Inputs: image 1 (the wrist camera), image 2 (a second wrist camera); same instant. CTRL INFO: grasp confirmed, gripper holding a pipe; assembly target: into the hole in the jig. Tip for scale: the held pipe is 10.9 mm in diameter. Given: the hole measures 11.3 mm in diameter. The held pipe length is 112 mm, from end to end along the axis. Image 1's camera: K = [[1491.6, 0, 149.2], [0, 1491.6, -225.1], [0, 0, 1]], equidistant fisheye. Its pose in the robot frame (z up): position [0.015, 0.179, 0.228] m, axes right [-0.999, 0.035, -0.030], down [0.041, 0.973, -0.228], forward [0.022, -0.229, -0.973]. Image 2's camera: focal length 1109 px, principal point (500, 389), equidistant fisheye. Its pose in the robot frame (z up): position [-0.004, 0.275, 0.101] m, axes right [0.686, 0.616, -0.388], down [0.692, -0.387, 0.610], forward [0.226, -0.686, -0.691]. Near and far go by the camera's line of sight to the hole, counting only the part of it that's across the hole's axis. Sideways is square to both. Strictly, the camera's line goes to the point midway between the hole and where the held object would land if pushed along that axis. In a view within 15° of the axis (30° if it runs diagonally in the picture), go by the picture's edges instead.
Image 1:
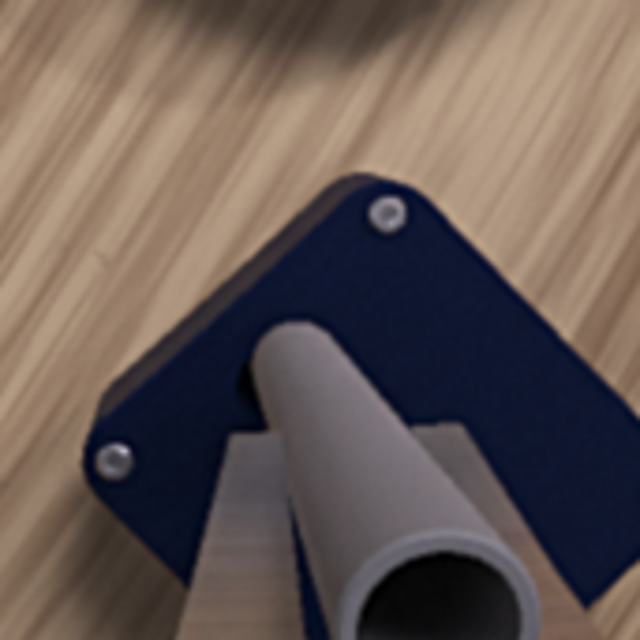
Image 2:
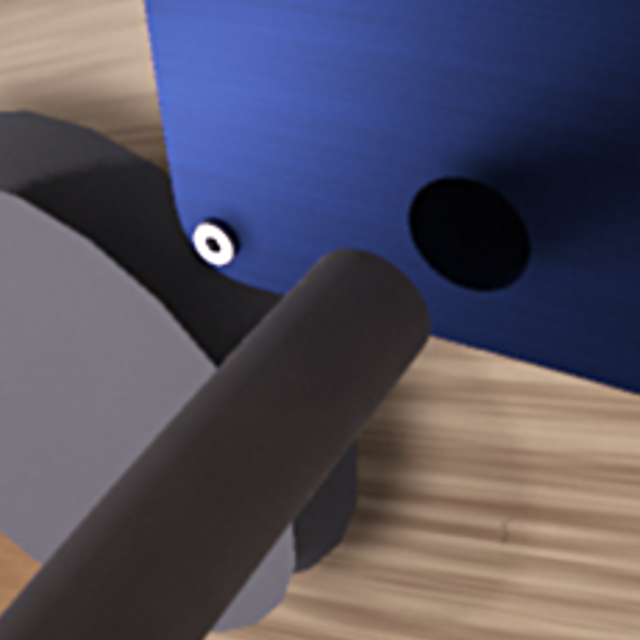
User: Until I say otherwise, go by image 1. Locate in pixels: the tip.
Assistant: (296, 365)

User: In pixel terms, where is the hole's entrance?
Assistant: (278, 386)

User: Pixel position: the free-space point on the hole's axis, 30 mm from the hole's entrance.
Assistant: (292, 433)

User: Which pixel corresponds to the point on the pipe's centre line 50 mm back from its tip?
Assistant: (332, 432)

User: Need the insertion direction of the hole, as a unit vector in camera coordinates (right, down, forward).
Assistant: [0.03, 0.23, 0.97]

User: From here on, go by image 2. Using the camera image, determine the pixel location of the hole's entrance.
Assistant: (468, 235)

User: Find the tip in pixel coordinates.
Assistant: (370, 305)

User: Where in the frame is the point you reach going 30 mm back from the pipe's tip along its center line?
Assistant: (145, 576)

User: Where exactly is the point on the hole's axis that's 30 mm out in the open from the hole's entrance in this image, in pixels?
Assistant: (280, 473)

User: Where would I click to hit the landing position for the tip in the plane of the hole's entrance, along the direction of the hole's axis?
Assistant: (421, 244)

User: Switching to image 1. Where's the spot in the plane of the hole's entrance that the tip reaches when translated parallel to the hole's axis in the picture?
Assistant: (291, 353)

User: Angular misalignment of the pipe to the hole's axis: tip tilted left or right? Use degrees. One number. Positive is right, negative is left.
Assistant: 0

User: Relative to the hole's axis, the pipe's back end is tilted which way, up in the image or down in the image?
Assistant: Up

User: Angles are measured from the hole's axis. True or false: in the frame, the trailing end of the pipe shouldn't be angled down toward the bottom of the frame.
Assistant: False

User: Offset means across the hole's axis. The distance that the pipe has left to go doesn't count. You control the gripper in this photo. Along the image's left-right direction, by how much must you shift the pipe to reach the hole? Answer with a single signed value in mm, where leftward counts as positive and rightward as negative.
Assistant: +1.8 mm

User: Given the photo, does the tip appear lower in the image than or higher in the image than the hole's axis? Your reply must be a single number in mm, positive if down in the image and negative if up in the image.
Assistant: -4.5

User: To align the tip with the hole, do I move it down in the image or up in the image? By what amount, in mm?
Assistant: Down, 4.5 mm

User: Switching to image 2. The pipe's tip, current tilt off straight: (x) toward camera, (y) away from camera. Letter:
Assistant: x

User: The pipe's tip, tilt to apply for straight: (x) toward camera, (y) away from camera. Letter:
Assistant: y

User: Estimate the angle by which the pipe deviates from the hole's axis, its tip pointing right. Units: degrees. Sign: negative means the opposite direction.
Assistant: 0
